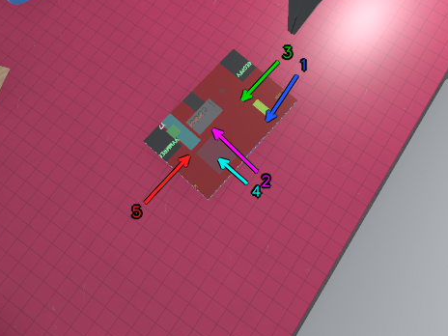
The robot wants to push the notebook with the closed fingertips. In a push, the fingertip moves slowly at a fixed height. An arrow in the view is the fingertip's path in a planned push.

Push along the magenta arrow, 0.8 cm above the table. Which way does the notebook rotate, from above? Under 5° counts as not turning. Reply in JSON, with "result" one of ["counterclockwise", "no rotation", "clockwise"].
{"result": "clockwise"}
